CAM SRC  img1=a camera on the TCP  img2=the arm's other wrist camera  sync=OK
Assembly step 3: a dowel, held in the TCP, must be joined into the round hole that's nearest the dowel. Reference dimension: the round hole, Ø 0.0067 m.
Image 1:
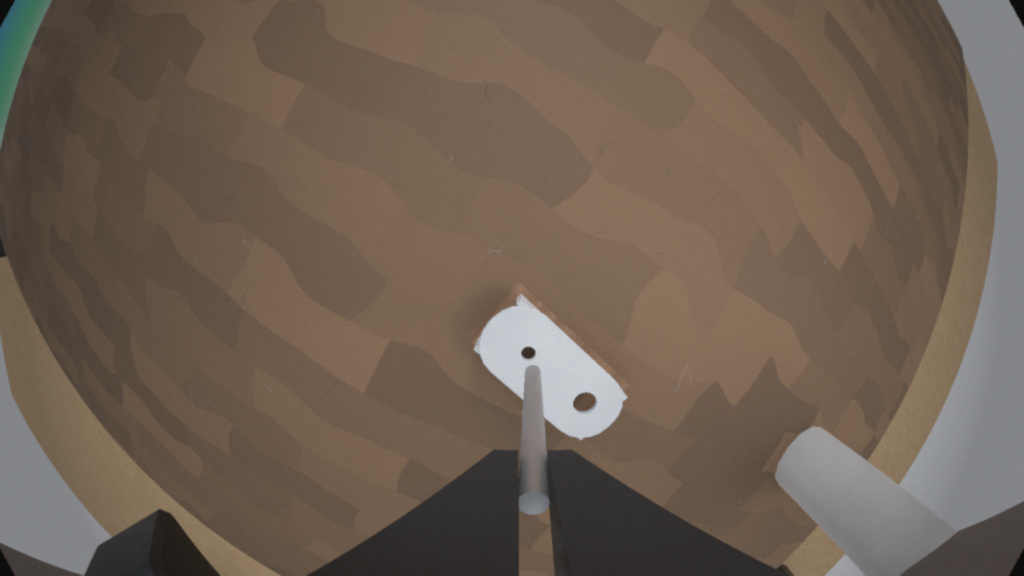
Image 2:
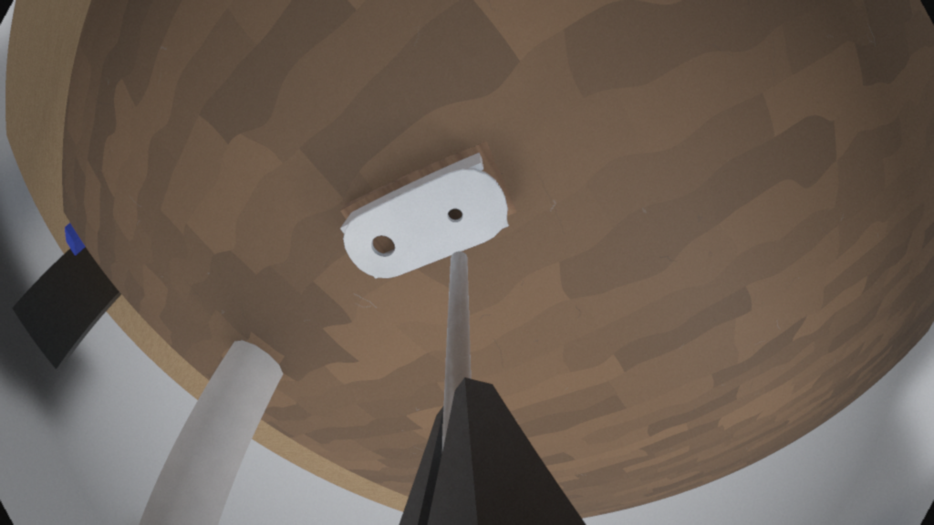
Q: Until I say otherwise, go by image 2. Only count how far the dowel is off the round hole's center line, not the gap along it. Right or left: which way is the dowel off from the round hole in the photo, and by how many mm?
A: Right, 2.4 mm

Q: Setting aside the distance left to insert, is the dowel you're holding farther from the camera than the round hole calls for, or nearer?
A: Farther

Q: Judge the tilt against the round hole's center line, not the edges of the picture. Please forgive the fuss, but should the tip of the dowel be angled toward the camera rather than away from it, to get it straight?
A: Yes
